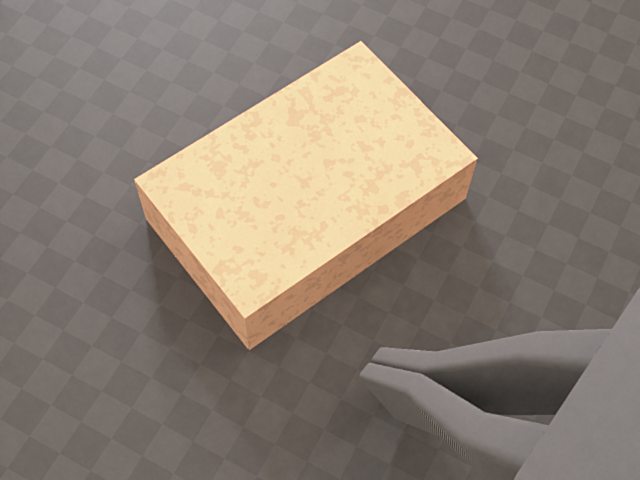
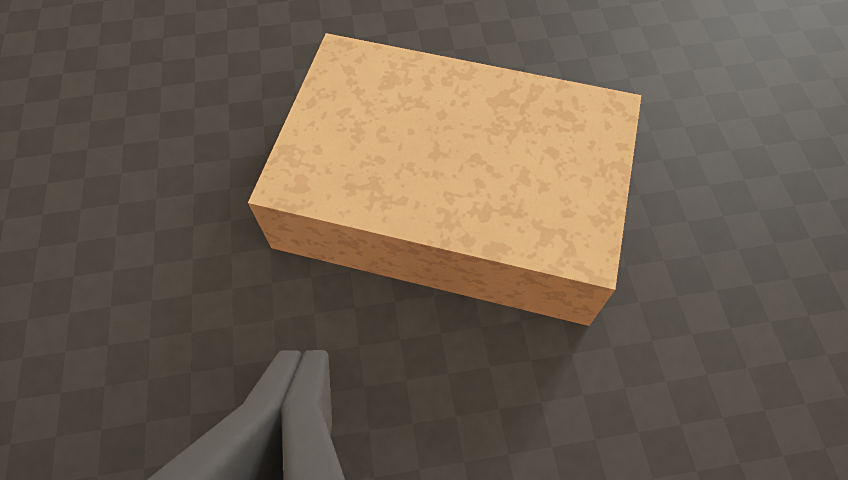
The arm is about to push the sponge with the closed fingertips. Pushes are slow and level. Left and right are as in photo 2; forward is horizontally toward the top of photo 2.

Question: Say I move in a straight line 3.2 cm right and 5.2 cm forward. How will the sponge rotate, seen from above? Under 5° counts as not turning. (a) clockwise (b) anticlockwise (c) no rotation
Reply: c
